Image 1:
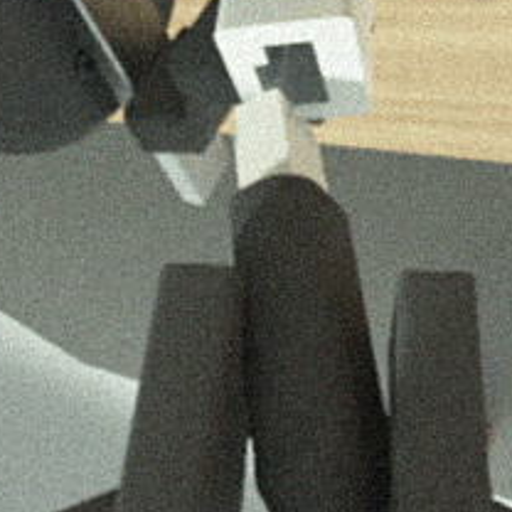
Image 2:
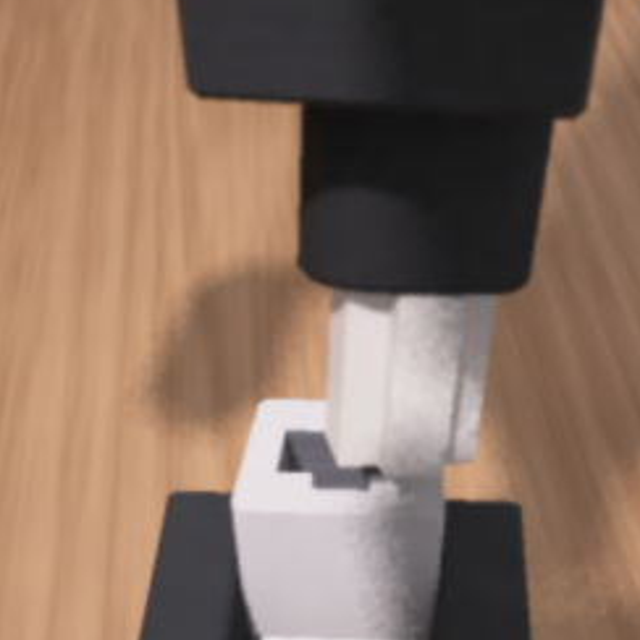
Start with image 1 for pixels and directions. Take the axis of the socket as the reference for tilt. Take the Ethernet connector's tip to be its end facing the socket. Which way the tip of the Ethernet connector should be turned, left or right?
It should be turned to the right.
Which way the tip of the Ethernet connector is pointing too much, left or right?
It points too much to the left.
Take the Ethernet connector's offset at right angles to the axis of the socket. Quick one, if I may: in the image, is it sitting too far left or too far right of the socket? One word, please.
left
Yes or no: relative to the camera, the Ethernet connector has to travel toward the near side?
Yes
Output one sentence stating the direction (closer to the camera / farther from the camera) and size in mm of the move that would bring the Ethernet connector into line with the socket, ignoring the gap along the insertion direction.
Move it 6 mm closer to the camera.
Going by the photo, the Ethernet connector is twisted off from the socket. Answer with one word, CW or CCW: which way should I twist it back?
CW
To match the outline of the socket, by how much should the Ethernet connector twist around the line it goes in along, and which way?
Clockwise, 14.2°.
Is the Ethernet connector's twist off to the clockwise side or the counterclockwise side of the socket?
counterclockwise
